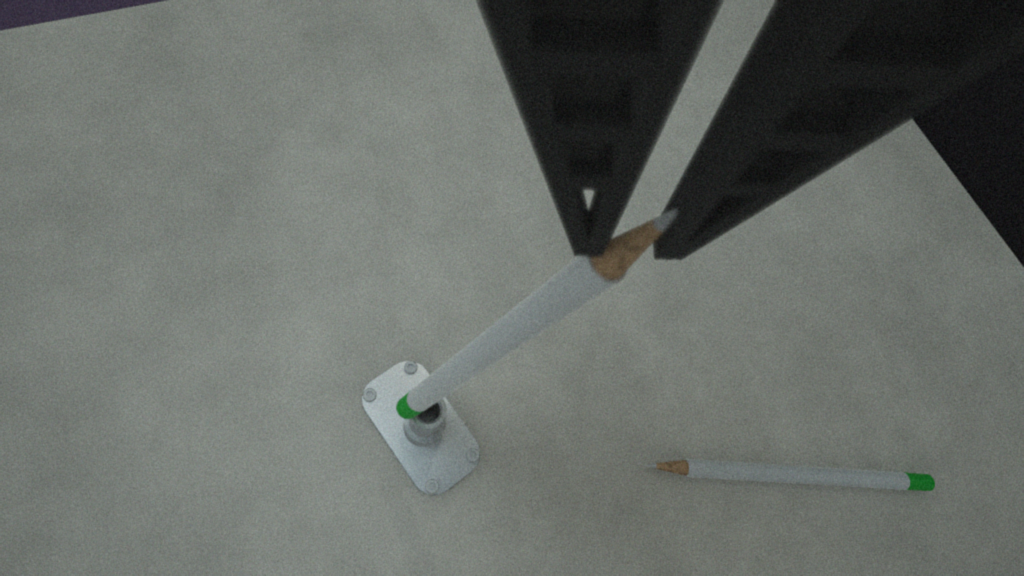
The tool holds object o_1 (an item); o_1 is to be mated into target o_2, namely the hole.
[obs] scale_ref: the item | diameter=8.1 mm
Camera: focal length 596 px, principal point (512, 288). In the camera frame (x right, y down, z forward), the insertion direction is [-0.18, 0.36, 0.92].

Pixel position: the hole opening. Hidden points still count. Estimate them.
(428, 409)
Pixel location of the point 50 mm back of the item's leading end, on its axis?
(455, 372)
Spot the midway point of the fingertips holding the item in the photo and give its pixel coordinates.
(627, 244)
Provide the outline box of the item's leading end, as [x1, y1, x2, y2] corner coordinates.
[398, 399, 414, 416]
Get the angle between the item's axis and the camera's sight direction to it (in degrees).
19°
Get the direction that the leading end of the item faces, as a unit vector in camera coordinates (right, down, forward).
[-0.42, 0.37, 0.83]
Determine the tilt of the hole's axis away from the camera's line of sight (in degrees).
10°
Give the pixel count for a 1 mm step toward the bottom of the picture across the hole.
2.7
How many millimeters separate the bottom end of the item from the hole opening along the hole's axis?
Unclear when looking along the axis: roughly 0 to 22 mm. A look from the side would settle it.
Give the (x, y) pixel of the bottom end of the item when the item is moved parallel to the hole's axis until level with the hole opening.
(406, 412)
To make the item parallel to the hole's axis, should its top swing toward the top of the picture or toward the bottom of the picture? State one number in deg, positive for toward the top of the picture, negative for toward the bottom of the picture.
-2
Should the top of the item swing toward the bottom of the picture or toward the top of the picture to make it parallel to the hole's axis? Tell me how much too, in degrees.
Down, 2°
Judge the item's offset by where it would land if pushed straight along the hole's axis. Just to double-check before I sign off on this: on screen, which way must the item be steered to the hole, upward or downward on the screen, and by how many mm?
Upward, 1.3 mm
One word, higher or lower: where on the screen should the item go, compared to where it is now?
higher
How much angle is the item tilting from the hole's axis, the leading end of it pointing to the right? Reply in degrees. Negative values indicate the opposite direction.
-15
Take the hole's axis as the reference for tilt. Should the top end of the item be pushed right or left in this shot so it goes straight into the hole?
Left.
